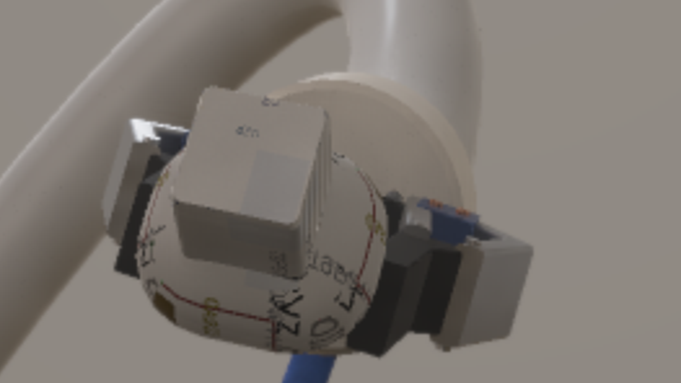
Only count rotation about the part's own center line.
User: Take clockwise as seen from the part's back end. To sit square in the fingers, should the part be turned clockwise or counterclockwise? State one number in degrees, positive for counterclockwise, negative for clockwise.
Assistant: 5
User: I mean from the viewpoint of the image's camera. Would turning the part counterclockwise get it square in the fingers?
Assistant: No
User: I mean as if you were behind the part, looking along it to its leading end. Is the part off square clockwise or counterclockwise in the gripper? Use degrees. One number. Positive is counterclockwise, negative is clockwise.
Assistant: -5
